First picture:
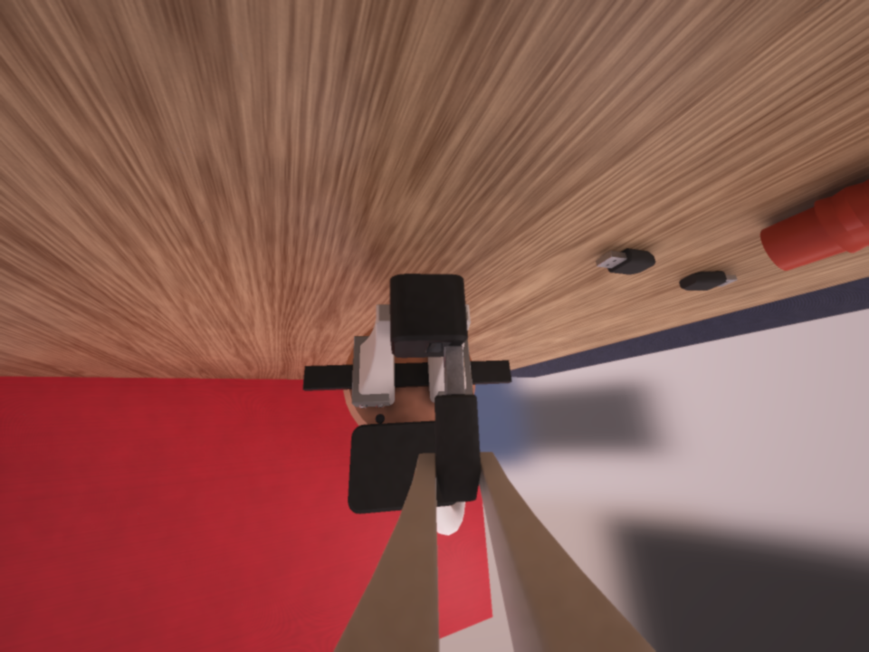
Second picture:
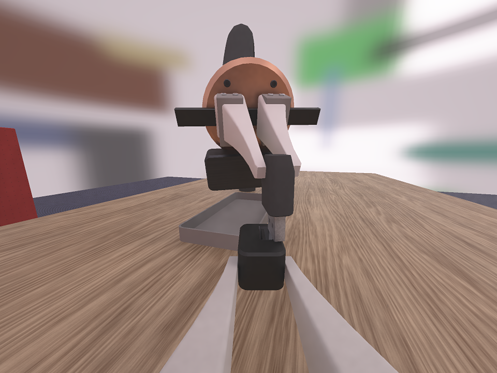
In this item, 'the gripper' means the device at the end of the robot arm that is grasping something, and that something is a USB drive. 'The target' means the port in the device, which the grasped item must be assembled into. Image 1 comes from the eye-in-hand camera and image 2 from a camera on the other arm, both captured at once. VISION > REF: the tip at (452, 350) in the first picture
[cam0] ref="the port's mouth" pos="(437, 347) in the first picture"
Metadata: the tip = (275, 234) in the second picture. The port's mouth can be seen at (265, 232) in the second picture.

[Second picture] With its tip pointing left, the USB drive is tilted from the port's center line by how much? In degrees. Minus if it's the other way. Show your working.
Tip at (275, 234)
30 mm back along its center line: (276, 166)
If it were straight, that would be at (278, 166)
The difference has a component of 2.0 px left
At about 2.55 px/mm, that's 2.0 / 2.55 = 0.8 mm
Its tail end leans asin(0.8 / 30) = 2° that way, so its tip points right
So: -2
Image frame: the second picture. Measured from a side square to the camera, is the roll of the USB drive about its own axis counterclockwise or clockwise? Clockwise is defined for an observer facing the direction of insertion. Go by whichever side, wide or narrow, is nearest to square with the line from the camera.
Counterclockwise
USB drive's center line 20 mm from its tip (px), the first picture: (455, 429)
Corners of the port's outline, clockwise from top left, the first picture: (429, 342), (451, 342), (443, 351), (425, 352)
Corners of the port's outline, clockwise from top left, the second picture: (258, 226), (269, 226), (272, 239), (260, 239)
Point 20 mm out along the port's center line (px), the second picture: (266, 189)
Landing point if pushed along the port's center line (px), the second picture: (275, 235)
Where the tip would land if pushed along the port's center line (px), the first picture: (452, 349)
